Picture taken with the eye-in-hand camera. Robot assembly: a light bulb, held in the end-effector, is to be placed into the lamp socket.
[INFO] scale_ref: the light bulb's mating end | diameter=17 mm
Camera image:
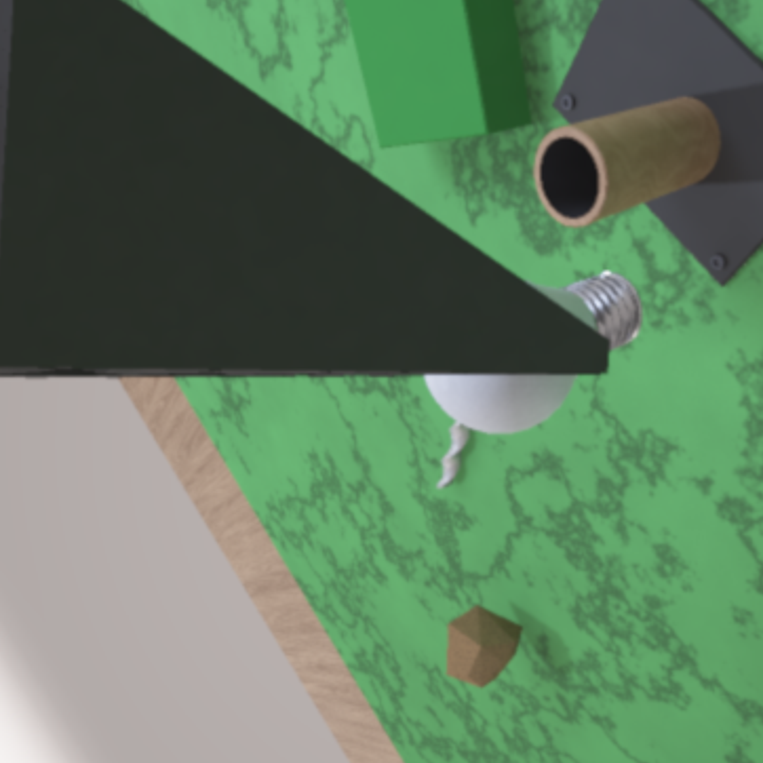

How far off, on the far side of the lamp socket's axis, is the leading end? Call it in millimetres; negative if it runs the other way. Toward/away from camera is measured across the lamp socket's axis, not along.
-3.6
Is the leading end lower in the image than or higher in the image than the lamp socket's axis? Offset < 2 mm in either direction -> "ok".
lower
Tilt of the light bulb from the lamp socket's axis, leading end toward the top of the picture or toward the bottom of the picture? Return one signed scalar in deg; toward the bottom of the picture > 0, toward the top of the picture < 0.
4
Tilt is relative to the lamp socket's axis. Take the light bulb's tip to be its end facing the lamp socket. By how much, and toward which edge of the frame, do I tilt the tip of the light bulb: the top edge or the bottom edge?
4° toward the top edge
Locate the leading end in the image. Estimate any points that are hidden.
(615, 308)
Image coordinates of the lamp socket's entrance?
(568, 178)
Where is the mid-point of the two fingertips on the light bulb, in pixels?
(526, 360)
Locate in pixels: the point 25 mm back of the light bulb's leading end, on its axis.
(539, 339)
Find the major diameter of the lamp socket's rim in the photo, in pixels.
84
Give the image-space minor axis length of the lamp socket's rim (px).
59
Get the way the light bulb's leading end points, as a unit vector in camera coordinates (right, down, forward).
[0.70, -0.37, 0.61]
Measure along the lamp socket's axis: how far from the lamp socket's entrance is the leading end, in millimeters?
4.5 mm
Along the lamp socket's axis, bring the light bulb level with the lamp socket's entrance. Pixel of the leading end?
(626, 302)
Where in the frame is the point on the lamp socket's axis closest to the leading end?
(555, 183)
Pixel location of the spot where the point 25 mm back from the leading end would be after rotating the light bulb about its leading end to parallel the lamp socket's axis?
(541, 346)
